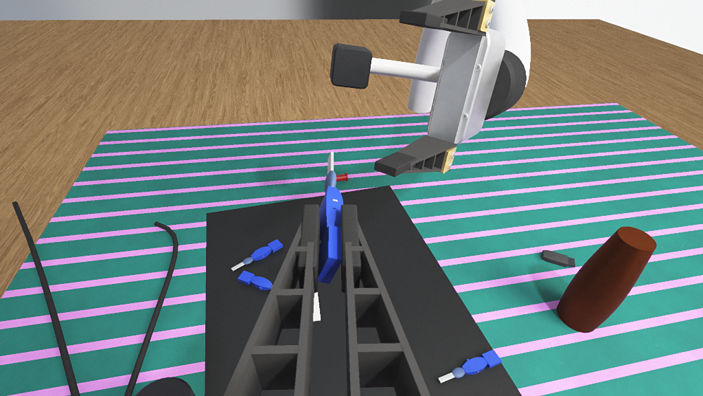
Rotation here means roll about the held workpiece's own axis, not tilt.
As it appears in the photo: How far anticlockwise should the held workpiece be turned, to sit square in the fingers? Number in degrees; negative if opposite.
19

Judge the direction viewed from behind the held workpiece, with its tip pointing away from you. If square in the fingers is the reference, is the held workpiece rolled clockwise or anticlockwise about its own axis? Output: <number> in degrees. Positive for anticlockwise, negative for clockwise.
-19

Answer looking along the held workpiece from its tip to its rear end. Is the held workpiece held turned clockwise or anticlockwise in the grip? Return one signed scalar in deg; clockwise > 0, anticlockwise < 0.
-19
